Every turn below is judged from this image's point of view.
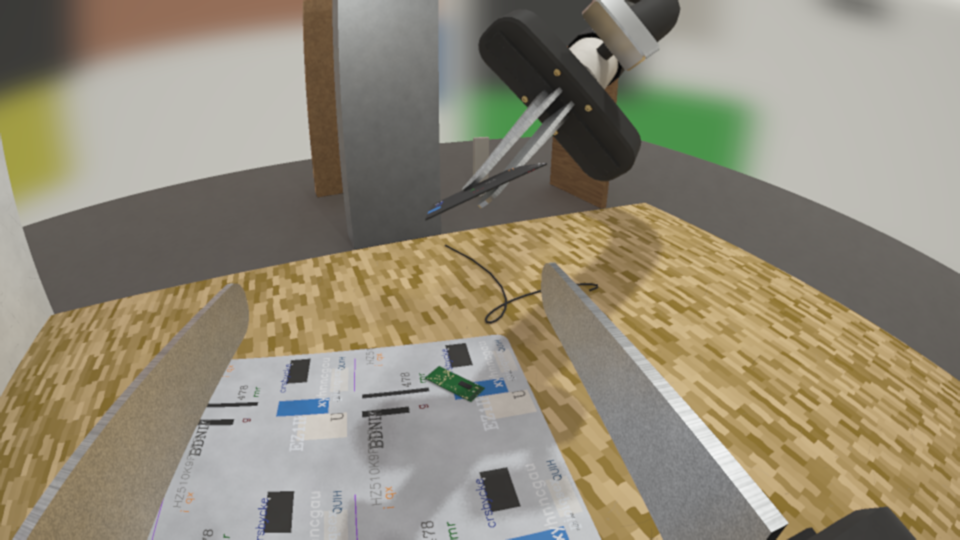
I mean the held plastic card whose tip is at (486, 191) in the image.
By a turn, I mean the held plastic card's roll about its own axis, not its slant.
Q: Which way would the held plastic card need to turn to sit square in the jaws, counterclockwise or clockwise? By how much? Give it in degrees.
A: Counterclockwise, 19°
